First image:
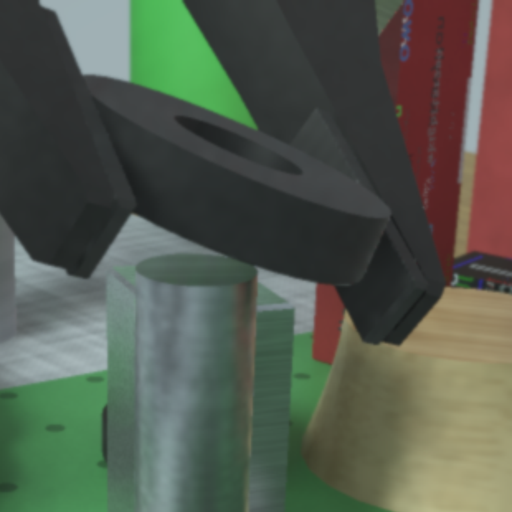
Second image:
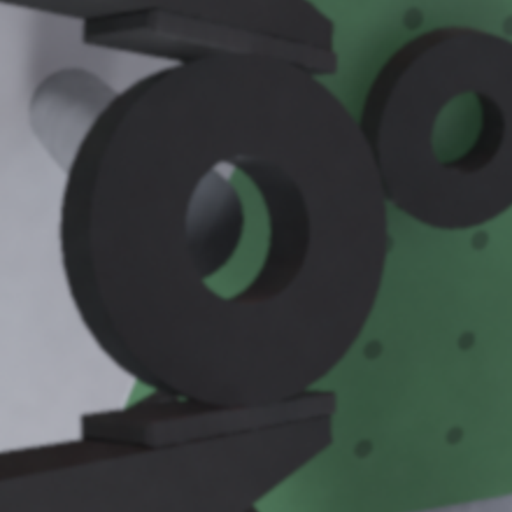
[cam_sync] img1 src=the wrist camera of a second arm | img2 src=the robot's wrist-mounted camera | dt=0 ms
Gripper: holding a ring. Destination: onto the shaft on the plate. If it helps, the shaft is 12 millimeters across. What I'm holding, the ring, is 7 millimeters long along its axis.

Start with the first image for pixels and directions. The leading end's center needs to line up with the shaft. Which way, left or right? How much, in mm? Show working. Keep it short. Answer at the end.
Leading end at (211,212), shaft at (197,269)
Gap along the axis ≈ 5.6 mm
Pushed straight on, it lands at (209,268)
Its miss has a component of 12.8 px right
Scale that way ≈ 10.27 px/mm
Offset = 12.8 / 10.27 = 1.2 mm
Answer: Left, 1.2 mm

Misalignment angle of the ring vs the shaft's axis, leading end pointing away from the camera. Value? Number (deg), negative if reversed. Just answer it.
-1

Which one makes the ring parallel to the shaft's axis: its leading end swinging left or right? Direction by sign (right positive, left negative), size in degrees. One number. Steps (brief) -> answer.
Leading end at (211,212)
10 mm back along its center line: (251,115)
If it were straight, that would be at (214,107)
The difference has a component of 37.2 px right
At about 10.7 px/mm, that's 37.2 / 10.7 = 3.5 mm
Its rear end leans asin(3.5 / 10) = 20° that way, so its leading end points left
Answer: 20
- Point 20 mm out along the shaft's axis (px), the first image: (201,58)
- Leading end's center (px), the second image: (211,230)
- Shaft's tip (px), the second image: (188,226)
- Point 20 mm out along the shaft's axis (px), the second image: (262,296)
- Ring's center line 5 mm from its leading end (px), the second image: (238,230)
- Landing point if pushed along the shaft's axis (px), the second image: (192,214)
